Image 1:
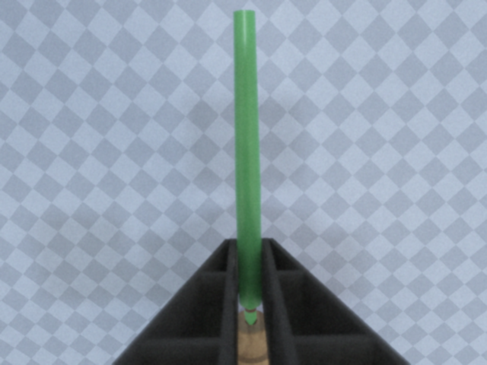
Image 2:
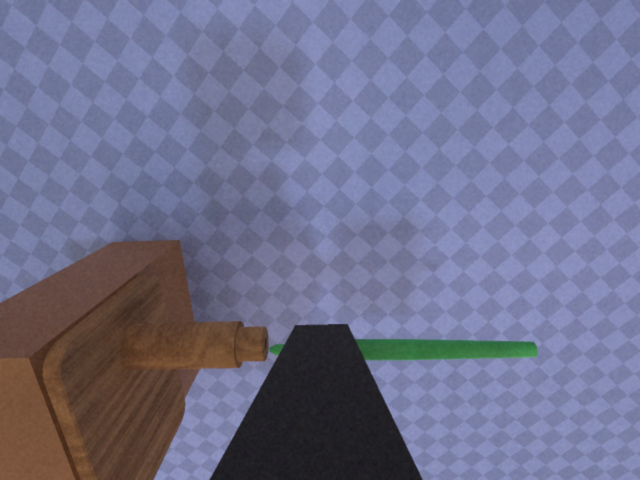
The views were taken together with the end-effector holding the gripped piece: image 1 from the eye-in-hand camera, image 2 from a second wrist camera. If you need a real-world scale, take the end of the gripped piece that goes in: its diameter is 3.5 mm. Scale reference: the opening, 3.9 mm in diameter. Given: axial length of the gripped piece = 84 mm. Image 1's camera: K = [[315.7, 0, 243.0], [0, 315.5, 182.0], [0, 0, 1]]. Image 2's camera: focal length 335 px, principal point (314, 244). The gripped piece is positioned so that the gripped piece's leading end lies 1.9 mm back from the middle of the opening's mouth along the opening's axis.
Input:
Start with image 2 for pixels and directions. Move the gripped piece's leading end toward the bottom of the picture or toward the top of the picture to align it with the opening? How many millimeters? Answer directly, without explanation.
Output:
Up, 2 mm
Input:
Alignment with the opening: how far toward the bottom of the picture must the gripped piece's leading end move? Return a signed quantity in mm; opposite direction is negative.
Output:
-2
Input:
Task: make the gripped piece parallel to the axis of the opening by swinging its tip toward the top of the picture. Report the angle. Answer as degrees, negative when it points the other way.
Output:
-1.0
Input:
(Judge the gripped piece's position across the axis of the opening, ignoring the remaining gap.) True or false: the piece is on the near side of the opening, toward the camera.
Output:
True
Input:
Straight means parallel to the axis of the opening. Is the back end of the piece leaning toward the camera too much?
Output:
Yes
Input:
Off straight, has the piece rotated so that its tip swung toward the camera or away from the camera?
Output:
Away from the camera
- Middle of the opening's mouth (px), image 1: (250, 320)
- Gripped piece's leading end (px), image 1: (250, 322)
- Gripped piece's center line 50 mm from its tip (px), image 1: (247, 163)
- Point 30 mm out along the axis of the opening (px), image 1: (250, 232)
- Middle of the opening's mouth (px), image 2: (265, 343)
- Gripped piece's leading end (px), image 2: (269, 349)
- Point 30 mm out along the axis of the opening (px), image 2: (352, 341)
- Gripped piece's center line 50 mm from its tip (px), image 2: (422, 349)
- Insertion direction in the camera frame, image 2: [-1.00, 0.03, 0.04]
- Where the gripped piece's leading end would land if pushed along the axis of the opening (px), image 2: (264, 349)
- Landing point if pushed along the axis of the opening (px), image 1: (250, 328)
